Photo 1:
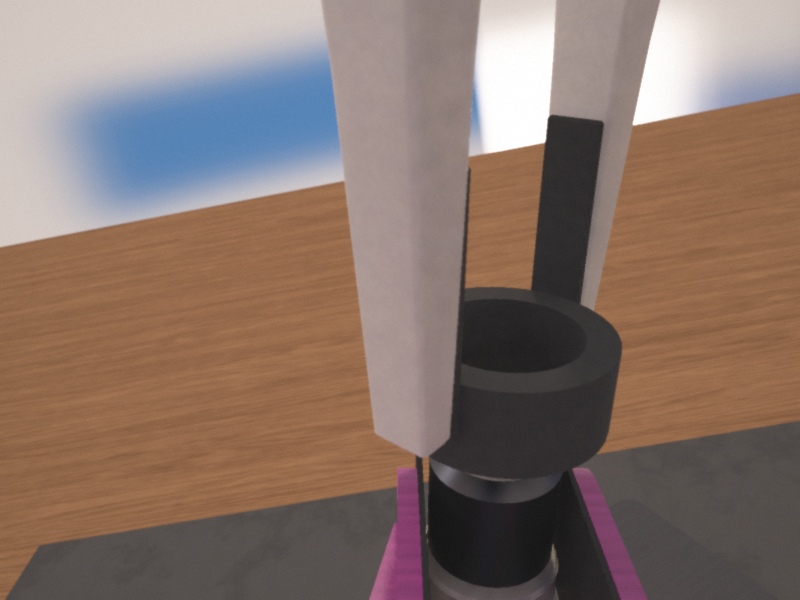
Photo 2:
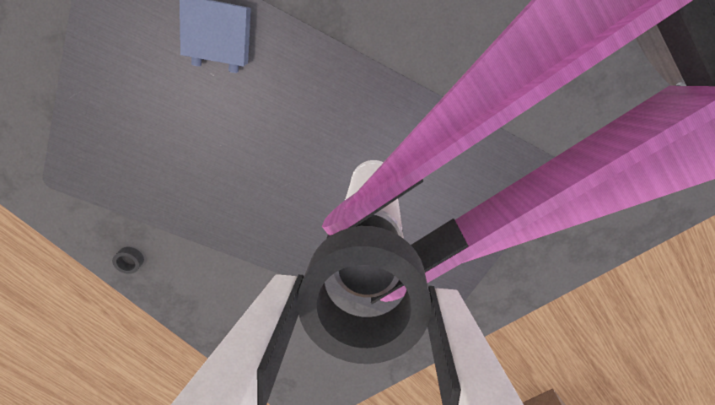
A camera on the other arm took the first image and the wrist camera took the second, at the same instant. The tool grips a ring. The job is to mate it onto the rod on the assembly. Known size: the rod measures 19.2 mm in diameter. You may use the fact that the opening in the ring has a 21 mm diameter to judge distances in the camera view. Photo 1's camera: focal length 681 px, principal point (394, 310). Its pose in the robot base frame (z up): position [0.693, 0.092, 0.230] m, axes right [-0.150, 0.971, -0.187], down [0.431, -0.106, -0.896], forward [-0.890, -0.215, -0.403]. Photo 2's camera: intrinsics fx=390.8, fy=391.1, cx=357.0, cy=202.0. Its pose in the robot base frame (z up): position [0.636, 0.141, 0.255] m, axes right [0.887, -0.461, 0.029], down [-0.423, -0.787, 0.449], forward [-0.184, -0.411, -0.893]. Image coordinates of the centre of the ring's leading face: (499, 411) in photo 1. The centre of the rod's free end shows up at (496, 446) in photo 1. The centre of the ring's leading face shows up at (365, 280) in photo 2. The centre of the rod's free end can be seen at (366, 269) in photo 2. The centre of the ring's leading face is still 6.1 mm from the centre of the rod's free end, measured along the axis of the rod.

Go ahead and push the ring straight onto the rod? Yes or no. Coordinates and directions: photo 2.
Yes. It's lined up and straight, so slide it straight on.
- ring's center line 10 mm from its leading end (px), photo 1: (504, 348)
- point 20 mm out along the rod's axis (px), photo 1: (506, 322)
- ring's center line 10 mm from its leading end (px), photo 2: (364, 302)
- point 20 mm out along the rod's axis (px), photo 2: (363, 311)
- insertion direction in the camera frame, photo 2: [0.06, -0.29, 0.95]
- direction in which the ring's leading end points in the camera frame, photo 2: [0.06, -0.29, 0.95]
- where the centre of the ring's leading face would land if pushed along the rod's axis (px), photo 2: (366, 269)
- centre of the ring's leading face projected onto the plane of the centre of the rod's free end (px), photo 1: (496, 446)
